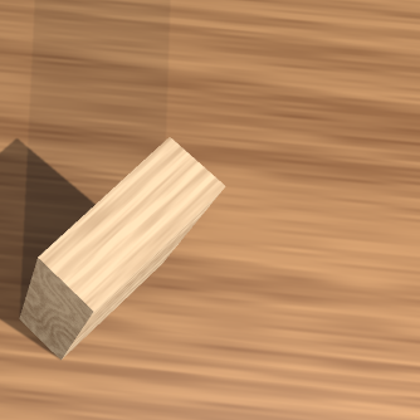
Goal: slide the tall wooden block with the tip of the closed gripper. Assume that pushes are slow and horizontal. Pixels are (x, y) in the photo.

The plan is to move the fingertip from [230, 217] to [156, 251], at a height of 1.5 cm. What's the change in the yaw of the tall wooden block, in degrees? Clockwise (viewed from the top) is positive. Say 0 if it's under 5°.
0
